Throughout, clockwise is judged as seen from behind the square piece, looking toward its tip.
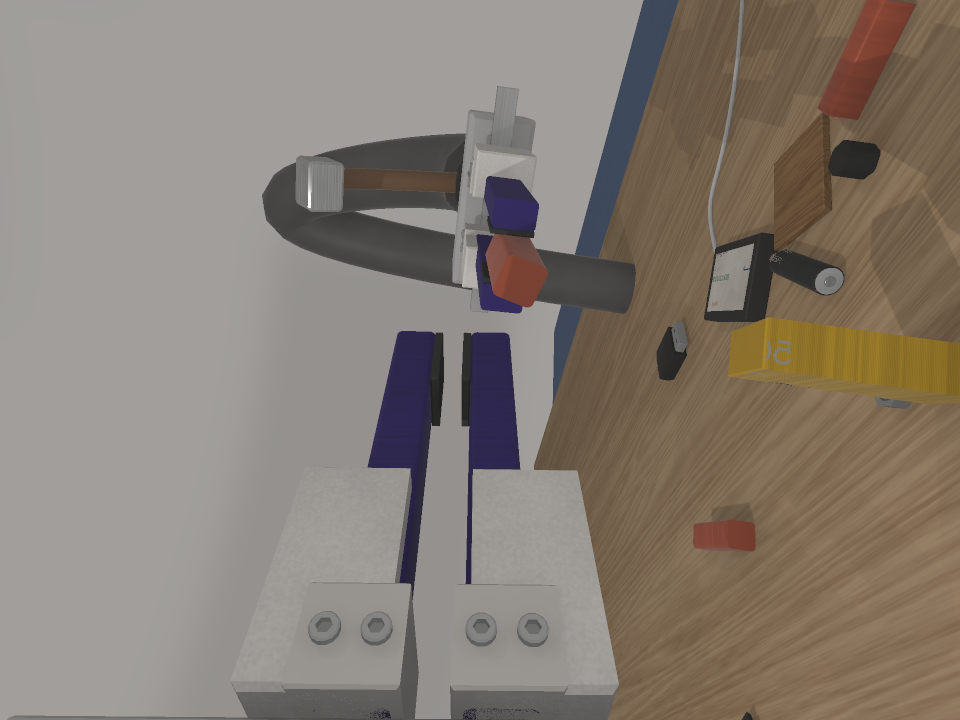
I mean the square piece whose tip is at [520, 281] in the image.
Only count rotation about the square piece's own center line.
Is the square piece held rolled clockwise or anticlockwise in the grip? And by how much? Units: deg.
anticlockwise, 16.5 degrees
